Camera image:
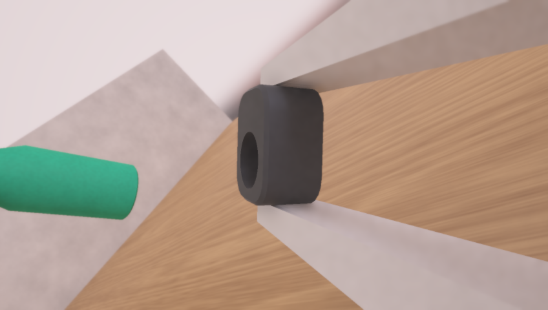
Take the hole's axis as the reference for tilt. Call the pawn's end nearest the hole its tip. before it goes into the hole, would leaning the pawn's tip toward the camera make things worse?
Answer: no
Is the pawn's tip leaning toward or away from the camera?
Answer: It's leaning away from the camera.
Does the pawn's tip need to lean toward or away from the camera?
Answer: It needs to lean toward the camera.
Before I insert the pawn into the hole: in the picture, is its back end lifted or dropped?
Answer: Lifted
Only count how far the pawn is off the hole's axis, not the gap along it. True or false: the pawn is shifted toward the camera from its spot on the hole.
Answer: False
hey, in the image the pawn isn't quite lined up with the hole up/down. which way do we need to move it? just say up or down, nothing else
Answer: up
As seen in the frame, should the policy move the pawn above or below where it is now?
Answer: Above
